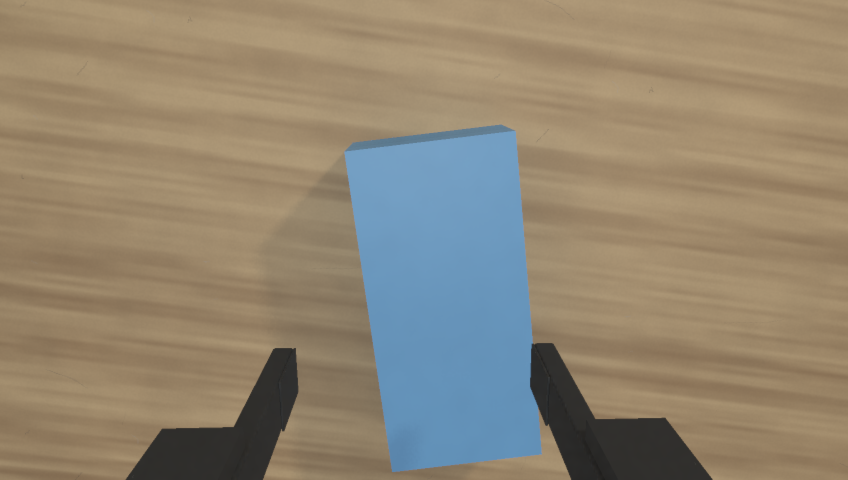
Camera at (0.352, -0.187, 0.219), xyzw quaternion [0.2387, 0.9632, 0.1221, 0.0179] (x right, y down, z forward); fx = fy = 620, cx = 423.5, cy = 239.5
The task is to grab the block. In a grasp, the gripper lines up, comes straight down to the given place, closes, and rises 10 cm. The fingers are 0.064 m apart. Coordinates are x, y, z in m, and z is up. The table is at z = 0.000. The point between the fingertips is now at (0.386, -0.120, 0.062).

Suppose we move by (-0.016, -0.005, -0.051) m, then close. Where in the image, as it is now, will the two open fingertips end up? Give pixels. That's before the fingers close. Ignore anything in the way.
(356, 272) and (538, 269)

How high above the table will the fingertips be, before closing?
0.011 m

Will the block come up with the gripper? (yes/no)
yes

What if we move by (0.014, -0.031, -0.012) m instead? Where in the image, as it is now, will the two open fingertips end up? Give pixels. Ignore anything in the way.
(207, 284) and (433, 280)

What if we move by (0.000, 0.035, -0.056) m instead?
(370, 377) and (541, 374)
